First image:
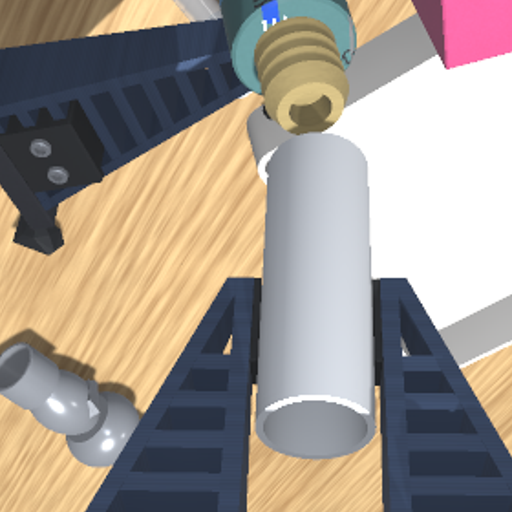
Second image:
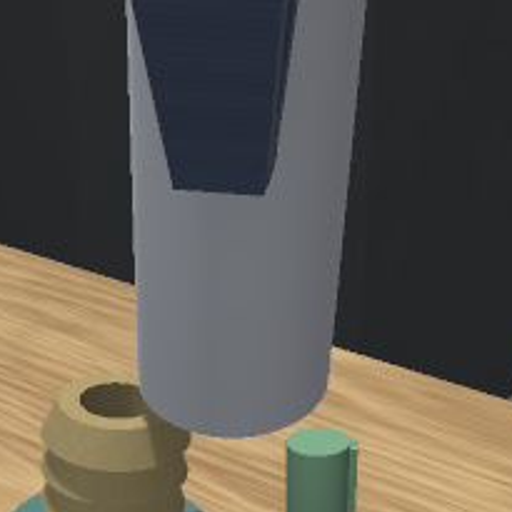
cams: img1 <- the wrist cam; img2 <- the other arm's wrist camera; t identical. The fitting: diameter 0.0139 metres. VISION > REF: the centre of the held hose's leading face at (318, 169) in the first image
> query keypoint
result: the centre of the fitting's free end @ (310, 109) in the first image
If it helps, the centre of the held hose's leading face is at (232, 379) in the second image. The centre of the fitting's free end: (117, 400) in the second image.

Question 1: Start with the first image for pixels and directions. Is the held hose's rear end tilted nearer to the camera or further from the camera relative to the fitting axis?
nearer

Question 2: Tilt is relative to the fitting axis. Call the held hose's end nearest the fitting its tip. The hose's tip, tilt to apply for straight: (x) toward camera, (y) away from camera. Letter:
x
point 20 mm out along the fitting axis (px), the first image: (335, 202)
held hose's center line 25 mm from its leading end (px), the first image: (316, 285)
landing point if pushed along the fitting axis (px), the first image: (314, 155)

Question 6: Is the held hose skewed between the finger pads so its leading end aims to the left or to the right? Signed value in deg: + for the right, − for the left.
0.0
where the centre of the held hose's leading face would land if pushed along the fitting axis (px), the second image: (229, 412)
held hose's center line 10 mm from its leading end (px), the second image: (235, 279)
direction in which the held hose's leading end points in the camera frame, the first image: [0.03, -0.82, 0.57]

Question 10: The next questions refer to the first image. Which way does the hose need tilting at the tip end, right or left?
Left

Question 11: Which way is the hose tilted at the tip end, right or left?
Right

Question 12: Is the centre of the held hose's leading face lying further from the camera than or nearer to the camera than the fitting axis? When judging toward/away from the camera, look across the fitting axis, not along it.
further

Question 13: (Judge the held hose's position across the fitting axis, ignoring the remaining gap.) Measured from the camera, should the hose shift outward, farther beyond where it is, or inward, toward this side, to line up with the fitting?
Inward
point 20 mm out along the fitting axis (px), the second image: (127, 175)

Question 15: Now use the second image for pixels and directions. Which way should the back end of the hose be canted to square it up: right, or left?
It should be canted right.

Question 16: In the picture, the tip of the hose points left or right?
right

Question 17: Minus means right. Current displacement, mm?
-10.1 mm
